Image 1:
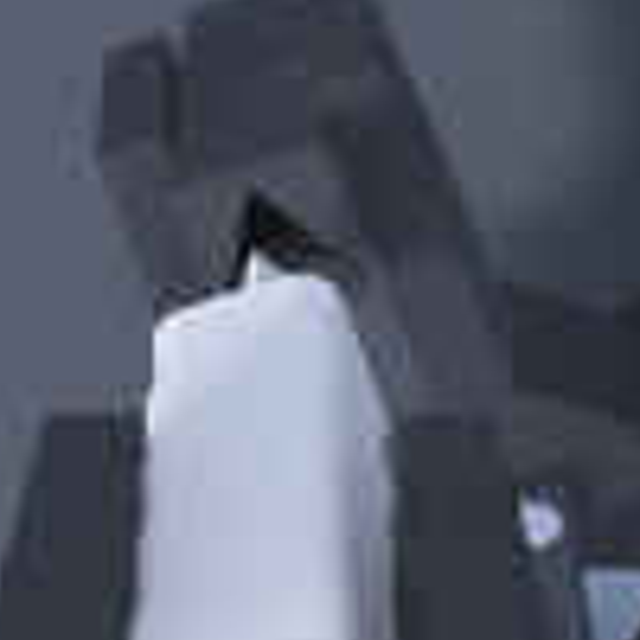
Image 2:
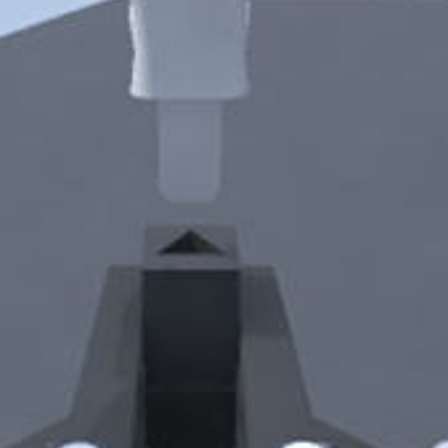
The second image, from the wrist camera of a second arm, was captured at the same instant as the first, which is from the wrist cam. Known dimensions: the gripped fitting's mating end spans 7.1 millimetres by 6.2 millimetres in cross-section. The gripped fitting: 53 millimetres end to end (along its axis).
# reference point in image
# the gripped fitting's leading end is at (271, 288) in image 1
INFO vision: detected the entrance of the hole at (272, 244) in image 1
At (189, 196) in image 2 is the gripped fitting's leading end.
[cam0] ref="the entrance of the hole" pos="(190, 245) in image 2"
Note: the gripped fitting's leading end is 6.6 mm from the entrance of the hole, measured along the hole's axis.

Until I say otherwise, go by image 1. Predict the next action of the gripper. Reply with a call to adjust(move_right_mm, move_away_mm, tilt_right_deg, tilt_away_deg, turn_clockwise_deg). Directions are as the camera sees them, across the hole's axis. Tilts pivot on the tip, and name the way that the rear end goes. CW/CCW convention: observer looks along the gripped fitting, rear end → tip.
adjust(0.0, -0.3, 0, 0, 0)
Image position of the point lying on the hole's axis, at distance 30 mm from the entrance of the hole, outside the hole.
(270, 455)
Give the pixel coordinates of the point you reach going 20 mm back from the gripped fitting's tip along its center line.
(270, 431)
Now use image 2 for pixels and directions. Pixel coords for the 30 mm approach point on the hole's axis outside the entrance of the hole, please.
(190, 0)
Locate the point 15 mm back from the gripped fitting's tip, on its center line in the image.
(189, 73)
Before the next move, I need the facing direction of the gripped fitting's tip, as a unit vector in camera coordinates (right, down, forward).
[0.00, 0.86, 0.50]
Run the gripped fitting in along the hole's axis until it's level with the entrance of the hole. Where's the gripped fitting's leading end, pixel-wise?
(189, 246)
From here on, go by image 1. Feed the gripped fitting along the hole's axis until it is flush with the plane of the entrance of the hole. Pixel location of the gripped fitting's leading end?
(272, 248)
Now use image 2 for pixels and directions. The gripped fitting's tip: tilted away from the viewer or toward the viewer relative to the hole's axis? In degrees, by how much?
0°
